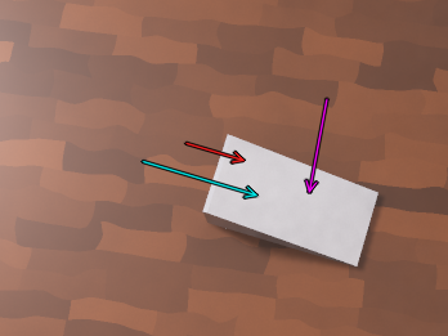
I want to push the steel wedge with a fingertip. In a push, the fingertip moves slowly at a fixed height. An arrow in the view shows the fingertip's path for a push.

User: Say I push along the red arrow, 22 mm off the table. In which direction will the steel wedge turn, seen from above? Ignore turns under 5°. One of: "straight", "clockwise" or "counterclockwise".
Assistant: clockwise
